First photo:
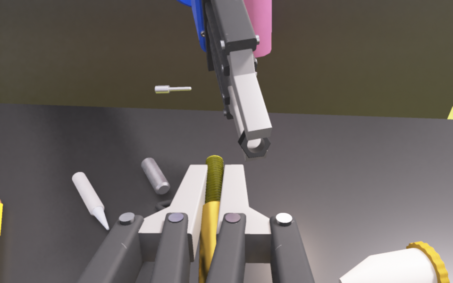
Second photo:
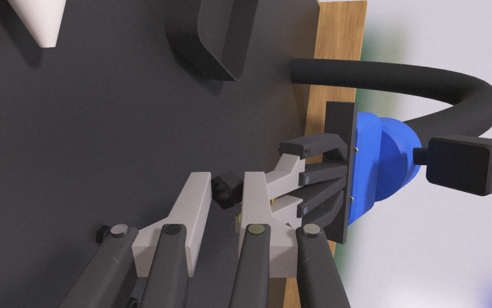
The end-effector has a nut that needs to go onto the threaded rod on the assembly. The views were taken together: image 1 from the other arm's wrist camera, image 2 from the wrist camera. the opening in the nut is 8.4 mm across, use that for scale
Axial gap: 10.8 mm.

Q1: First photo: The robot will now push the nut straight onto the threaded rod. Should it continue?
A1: No. Swing the nut's tail end 10° to the right and 23° toward the viewer, pivoting on its leading end. Shift the nut 19 mm to the left and 2 mm toward the viewer. Then guide it straight on.
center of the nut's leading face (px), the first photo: (256, 144)
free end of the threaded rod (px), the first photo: (214, 161)
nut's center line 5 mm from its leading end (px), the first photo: (253, 141)
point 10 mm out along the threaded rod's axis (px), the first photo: (214, 145)
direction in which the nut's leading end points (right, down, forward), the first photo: [0.17, 0.30, -0.94]
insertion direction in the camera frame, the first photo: [0.04, 0.67, -0.74]
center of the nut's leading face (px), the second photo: (233, 186)
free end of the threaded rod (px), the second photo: (246, 219)
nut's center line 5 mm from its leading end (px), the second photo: (224, 191)
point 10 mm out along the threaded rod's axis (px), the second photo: (238, 230)
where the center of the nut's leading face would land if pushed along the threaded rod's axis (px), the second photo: (242, 177)
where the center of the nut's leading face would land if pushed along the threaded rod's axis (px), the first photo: (258, 161)
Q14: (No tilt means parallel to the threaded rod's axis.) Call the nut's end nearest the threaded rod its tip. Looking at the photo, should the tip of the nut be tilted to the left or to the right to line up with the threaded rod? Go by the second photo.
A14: To the left.
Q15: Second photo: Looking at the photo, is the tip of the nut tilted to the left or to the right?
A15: To the right.
